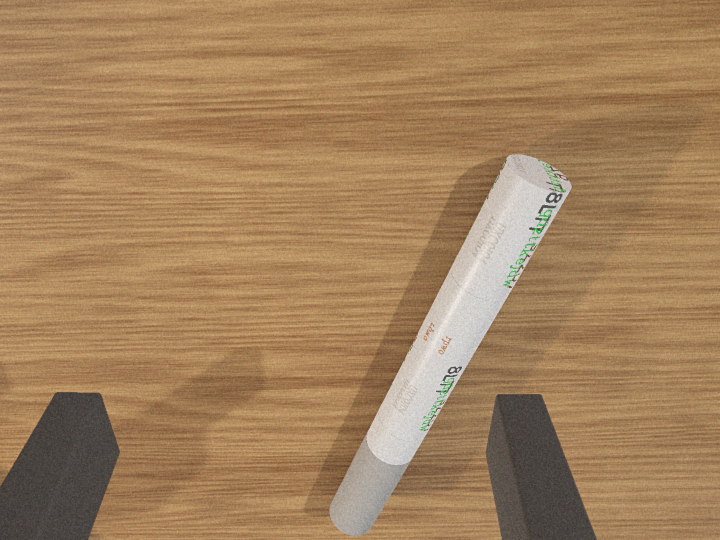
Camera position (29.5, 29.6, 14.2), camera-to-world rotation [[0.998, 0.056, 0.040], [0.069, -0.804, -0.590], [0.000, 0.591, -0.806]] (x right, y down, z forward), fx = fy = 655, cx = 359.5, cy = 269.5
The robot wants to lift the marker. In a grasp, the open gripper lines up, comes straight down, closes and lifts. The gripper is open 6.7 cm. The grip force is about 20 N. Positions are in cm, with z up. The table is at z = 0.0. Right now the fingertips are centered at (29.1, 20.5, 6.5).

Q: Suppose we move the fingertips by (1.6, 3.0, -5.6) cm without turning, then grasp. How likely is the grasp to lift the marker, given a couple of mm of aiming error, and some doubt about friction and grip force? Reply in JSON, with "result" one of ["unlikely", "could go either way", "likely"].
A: {"result": "unlikely"}
